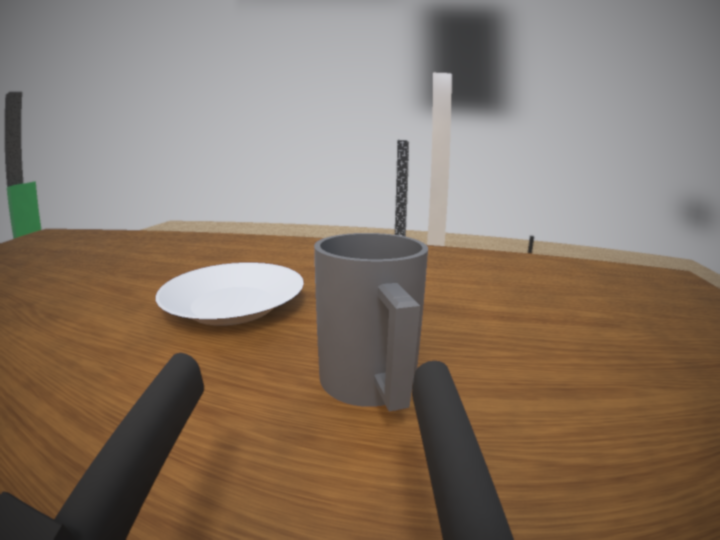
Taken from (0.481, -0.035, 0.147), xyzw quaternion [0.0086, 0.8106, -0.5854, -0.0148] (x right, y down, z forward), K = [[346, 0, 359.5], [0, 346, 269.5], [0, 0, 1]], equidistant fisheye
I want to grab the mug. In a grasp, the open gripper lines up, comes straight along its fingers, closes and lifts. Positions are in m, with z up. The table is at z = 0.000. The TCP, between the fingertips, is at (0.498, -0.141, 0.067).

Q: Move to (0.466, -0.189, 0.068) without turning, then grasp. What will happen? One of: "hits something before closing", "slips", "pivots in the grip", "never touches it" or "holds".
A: holds

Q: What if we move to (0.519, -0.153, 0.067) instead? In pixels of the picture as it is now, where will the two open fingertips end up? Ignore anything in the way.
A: (170, 356) and (355, 366)

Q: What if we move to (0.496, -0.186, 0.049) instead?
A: (241, 355) and (398, 359)

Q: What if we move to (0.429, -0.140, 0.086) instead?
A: (378, 341) and (577, 333)

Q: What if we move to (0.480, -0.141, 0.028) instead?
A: (258, 447) and (442, 448)
